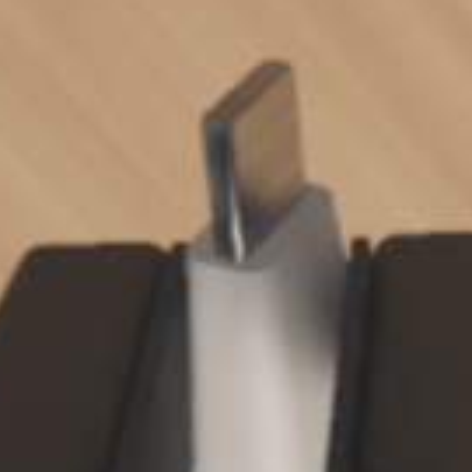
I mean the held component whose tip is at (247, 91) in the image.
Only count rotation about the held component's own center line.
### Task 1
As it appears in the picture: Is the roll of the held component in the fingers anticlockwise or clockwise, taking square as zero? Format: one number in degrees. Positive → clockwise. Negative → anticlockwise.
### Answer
+24

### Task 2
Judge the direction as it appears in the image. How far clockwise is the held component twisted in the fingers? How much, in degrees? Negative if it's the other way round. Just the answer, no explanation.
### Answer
+24

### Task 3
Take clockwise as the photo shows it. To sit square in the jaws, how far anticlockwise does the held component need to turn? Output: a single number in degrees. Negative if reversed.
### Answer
+24
